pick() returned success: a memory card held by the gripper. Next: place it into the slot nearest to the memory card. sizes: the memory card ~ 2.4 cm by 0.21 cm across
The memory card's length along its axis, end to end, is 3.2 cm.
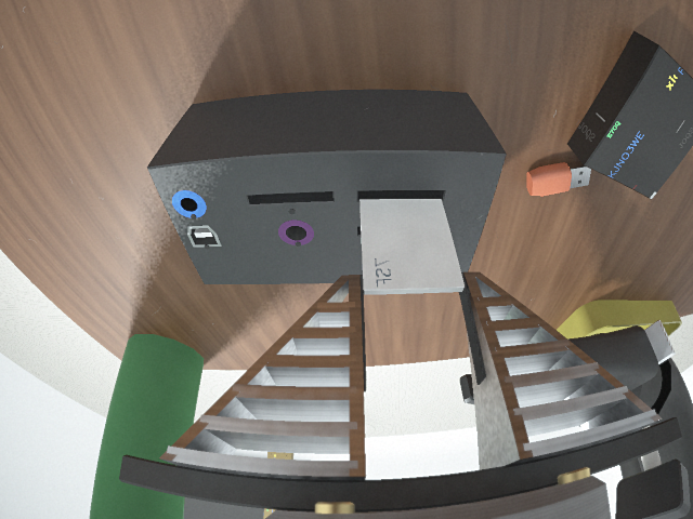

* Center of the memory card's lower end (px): (400, 201)
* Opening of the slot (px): (401, 196)
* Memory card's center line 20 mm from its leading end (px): (409, 252)
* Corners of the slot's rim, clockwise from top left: (357, 191), (444, 191), (442, 200), (357, 201)
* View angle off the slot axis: 40.4 deg
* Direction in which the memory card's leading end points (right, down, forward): [0.00, -0.76, 0.64]
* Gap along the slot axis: 1.4 mm
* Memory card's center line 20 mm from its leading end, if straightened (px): (409, 252)
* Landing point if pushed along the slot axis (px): (400, 198)
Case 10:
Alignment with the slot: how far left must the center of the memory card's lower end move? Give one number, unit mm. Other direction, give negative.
-0.5
